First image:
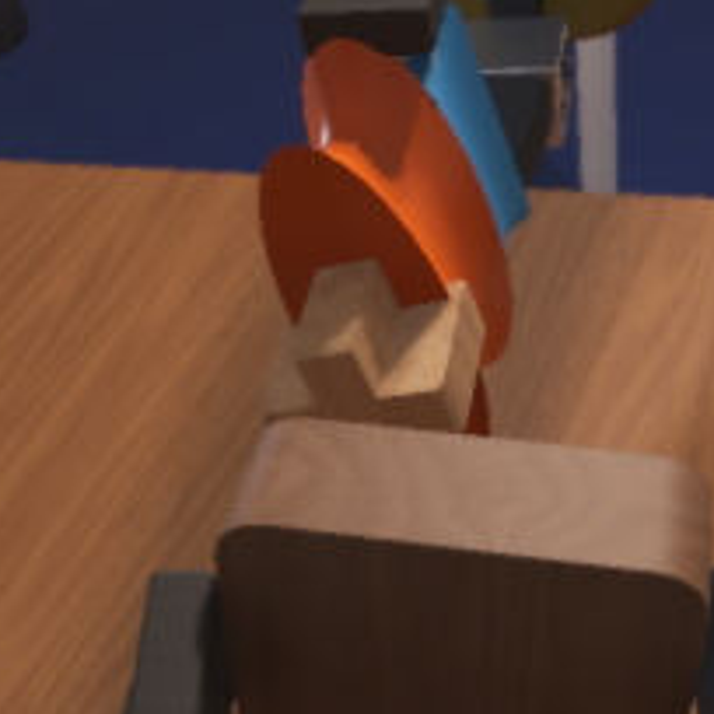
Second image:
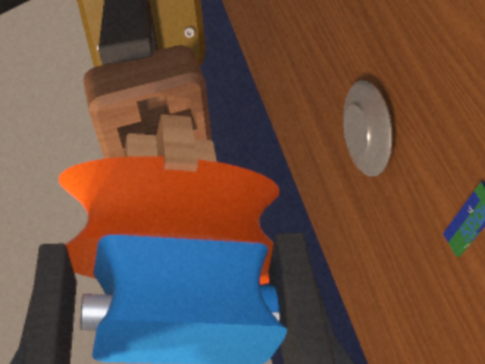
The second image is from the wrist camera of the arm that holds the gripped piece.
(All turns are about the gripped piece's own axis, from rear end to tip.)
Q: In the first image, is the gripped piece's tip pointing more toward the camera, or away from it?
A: Toward
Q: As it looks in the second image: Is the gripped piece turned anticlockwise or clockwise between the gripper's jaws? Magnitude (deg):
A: Clockwise, 12°
